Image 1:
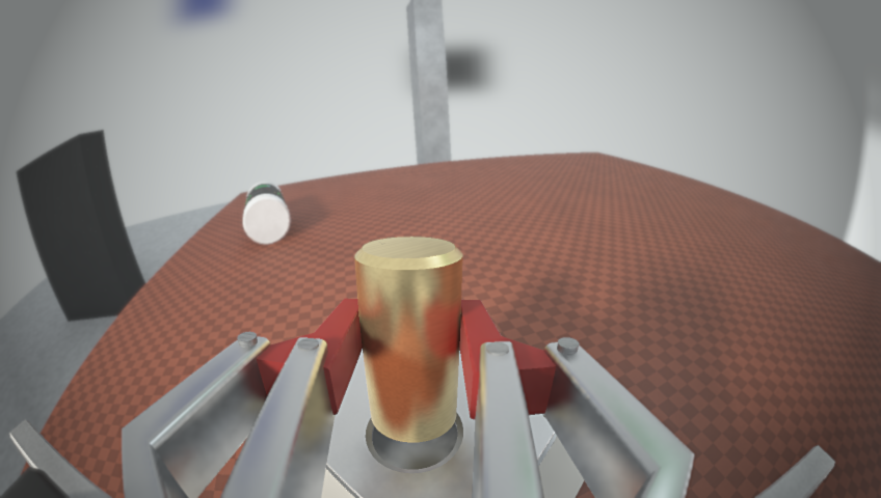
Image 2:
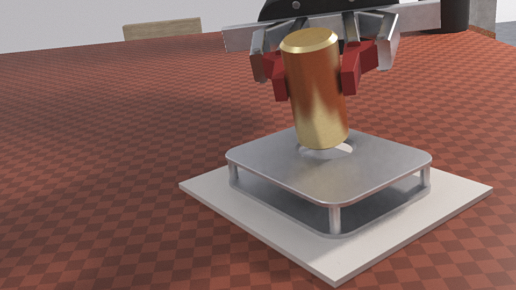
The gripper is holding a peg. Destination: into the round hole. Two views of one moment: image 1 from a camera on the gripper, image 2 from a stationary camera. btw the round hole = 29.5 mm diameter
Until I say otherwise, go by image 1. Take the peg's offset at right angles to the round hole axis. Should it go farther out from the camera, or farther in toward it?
Farther in toward the camera, 2 mm.

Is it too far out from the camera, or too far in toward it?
Too far out from the camera, 2 mm.

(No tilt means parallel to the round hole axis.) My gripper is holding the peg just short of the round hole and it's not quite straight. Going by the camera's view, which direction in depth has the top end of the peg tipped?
Away from the camera

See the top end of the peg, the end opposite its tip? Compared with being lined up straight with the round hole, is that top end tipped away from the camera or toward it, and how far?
Away from the camera, 10.4 degrees.

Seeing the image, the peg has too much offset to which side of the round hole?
The right

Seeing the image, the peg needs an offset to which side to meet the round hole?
The left

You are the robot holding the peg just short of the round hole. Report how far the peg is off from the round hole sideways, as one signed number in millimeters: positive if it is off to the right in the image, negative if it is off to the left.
+1 mm

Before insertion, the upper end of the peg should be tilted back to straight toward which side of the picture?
Left

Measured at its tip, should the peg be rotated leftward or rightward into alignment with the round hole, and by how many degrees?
Rightward, 5.7°

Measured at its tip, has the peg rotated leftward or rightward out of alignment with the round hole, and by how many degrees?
Leftward, 5.7°
